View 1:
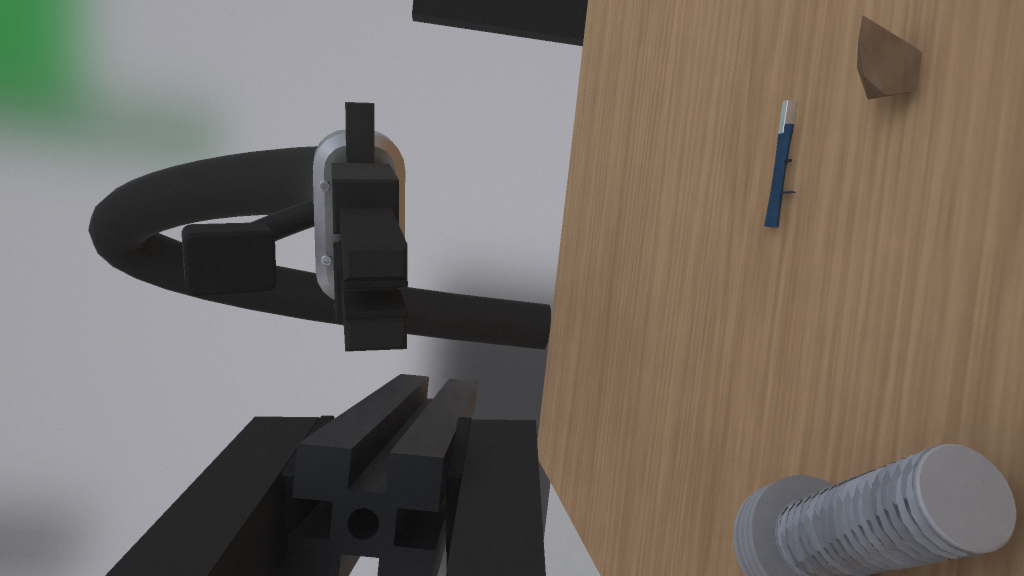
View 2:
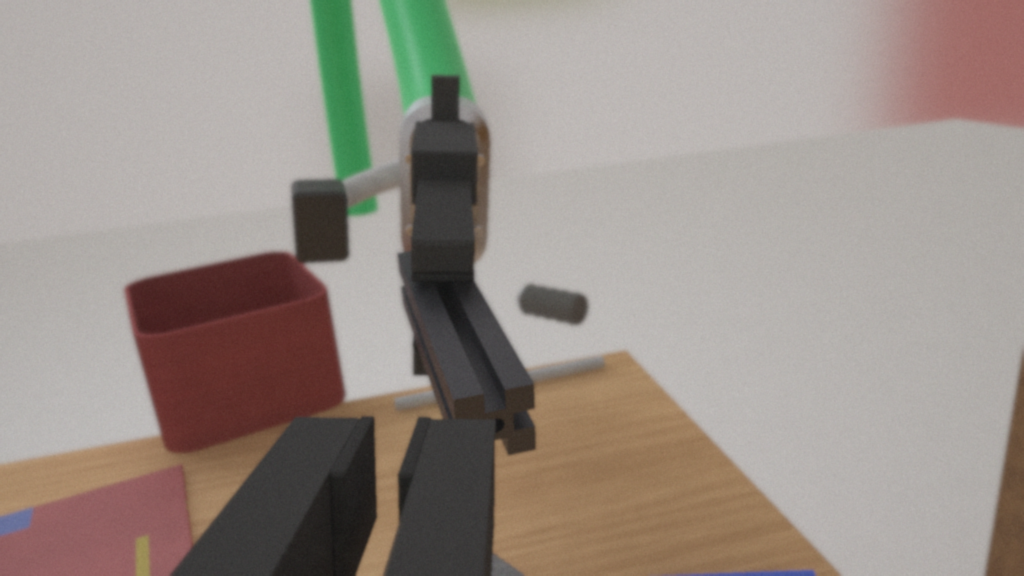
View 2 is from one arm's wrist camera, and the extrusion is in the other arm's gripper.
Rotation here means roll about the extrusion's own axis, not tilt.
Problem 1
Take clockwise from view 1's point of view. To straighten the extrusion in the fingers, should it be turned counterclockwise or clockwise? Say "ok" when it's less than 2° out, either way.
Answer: counterclockwise
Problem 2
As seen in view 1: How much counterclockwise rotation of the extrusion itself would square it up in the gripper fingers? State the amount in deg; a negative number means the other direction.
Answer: 5
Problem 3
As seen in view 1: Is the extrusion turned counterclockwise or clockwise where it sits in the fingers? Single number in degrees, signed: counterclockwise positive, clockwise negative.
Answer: -5
